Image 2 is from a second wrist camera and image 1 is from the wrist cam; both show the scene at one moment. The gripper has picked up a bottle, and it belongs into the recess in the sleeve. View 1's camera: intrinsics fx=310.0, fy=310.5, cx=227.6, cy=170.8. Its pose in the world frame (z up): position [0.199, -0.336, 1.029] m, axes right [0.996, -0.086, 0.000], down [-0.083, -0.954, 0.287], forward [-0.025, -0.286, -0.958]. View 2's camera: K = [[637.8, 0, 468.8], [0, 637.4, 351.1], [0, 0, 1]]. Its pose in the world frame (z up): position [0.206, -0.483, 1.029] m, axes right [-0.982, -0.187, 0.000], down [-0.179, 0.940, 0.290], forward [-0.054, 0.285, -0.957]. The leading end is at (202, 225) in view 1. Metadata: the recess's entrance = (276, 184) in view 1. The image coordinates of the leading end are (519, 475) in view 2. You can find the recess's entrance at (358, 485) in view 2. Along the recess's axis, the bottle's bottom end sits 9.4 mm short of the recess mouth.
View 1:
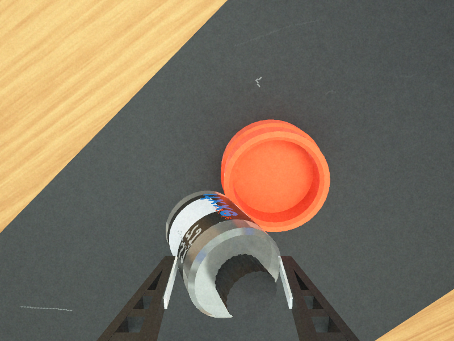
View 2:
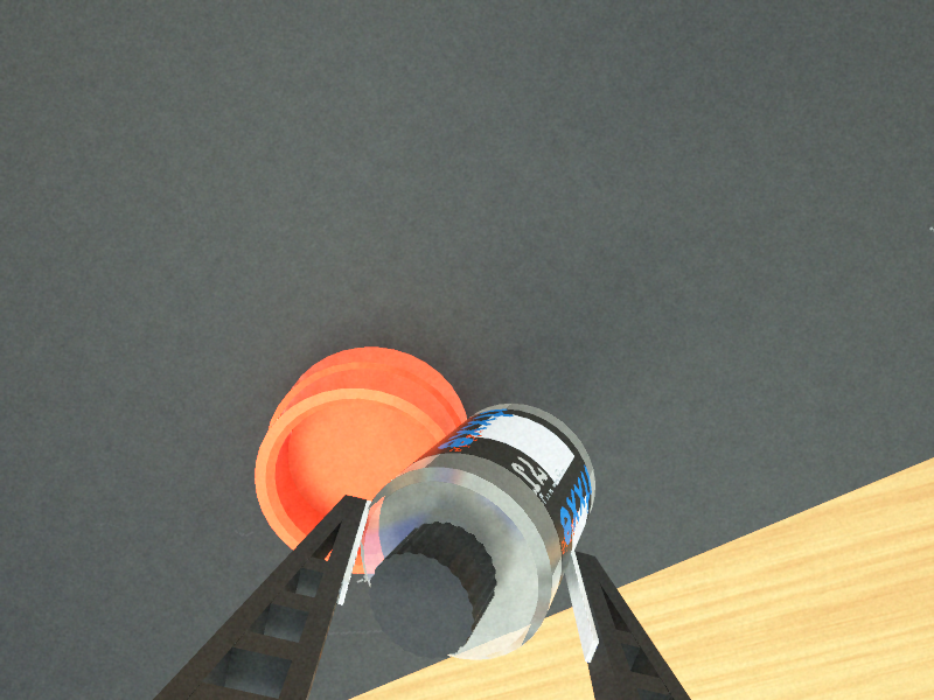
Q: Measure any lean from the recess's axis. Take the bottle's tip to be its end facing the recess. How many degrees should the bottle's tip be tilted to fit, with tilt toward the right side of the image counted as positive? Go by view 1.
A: 21°
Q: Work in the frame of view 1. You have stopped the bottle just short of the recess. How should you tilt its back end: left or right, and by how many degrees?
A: Left, 21°
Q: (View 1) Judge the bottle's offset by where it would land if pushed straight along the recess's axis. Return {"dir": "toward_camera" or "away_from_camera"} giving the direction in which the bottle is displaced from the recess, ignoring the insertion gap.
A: {"dir": "away_from_camera"}
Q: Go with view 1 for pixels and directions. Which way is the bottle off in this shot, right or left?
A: It's off to the left.
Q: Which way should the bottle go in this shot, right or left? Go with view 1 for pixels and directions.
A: It should go right.
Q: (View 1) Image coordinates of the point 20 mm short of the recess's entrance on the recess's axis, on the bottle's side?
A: (283, 197)
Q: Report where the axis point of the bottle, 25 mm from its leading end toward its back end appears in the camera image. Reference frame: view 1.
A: (218, 247)
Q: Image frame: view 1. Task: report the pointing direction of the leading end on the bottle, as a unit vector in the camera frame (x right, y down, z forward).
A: [-0.36, -0.25, 0.90]
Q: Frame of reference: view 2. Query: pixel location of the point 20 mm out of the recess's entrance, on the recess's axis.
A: (345, 525)
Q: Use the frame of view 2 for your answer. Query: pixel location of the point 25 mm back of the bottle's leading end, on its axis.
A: (488, 516)
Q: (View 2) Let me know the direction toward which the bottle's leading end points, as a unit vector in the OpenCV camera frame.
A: [0.35, -0.19, 0.92]
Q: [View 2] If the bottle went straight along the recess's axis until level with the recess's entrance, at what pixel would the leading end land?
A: (517, 458)
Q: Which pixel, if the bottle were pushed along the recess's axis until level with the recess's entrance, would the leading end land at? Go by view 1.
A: (203, 217)
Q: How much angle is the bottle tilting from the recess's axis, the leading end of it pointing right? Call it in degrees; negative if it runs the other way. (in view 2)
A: 21
